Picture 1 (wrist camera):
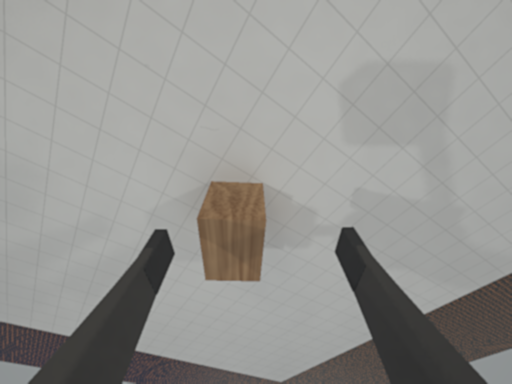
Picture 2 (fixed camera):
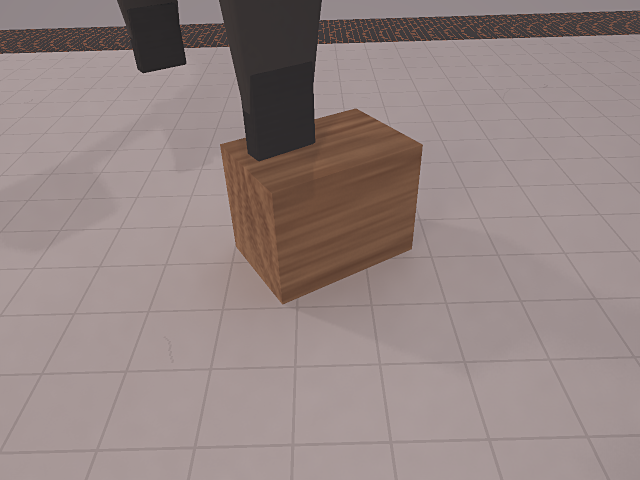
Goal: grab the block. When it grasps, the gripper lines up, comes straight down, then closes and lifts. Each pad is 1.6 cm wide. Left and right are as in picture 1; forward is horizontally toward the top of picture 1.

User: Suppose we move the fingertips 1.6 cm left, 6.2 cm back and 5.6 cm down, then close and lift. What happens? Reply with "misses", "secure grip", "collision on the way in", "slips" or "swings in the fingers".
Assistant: secure grip
